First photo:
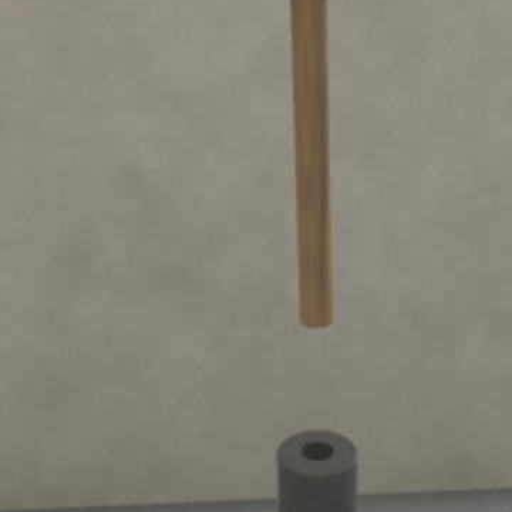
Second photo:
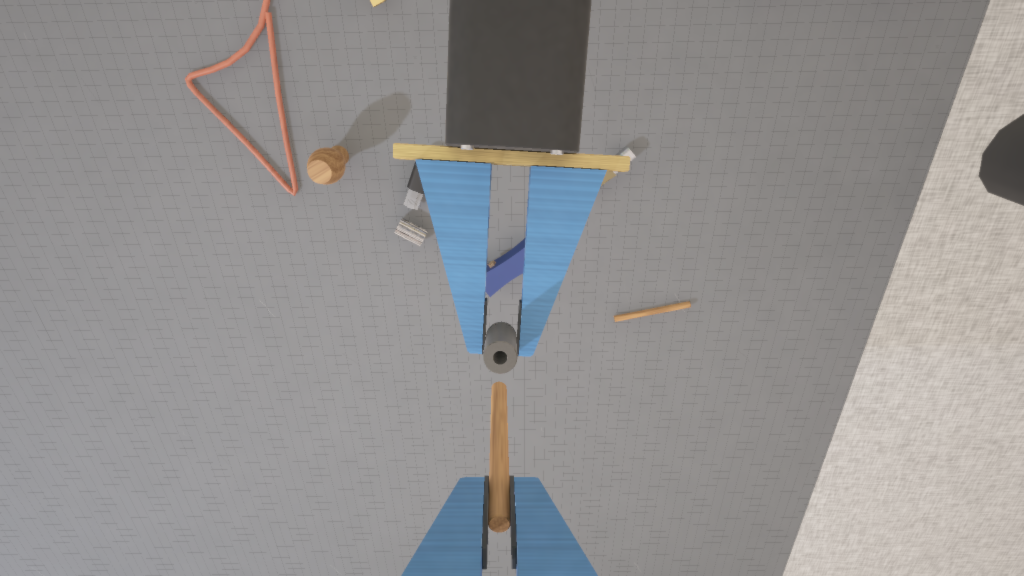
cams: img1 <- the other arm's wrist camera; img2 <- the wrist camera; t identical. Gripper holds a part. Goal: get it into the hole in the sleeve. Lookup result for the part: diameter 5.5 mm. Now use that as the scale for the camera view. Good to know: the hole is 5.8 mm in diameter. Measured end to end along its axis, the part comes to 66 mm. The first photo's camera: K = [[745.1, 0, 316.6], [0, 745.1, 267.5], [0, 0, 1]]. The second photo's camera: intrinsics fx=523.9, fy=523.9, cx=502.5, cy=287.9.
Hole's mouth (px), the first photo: (317, 450)
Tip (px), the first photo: (316, 323)
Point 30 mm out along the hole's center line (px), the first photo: (318, 287)
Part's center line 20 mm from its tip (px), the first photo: (313, 203)
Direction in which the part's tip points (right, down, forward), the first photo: [0.02, 0.98, 0.22]
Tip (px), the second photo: (499, 388)
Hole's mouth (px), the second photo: (500, 357)
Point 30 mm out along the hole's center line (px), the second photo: (498, 385)
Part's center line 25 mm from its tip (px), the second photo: (499, 427)
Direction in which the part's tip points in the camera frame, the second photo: [-0.01, -0.32, 0.95]
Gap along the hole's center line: 22.1 mm
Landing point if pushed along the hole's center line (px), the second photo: (500, 367)
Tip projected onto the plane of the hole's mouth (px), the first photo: (316, 437)
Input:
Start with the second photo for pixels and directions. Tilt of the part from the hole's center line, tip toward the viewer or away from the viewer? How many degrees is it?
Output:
7.6° toward
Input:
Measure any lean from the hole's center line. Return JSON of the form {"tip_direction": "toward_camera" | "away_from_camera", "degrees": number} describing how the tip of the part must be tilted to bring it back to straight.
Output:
{"tip_direction": "away_from_camera", "degrees": 7.6}
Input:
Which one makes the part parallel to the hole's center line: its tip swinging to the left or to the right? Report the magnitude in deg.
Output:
1.5° right
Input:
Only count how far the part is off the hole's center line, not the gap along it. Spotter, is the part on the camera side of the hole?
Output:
No
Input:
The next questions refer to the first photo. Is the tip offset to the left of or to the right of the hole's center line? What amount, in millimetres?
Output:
0.2 mm left
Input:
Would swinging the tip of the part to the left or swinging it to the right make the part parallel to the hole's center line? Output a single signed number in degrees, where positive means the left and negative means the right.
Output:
1.5
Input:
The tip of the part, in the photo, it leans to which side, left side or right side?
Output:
right
